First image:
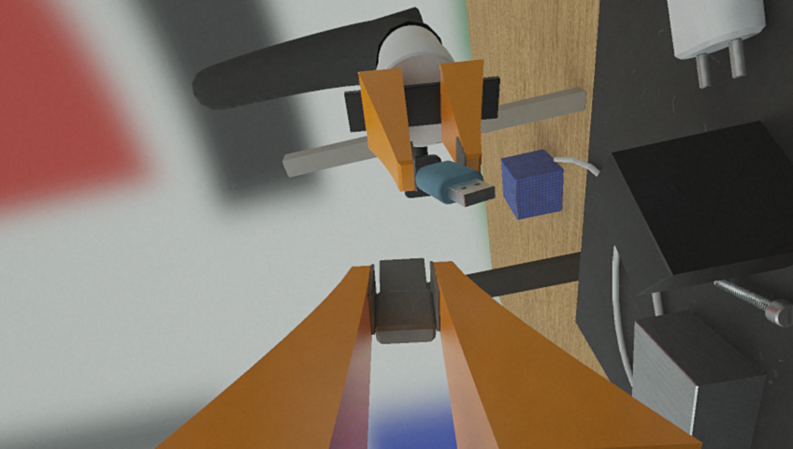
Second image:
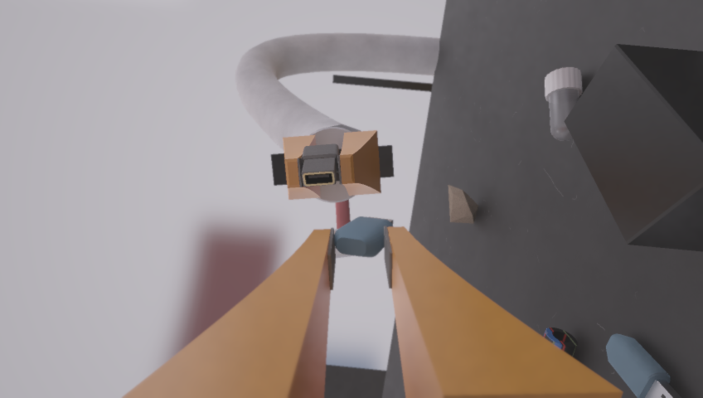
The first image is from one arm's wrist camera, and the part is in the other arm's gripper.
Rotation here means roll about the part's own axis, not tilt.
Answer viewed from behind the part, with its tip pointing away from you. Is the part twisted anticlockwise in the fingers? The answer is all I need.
no
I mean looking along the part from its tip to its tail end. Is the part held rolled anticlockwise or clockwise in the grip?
anticlockwise
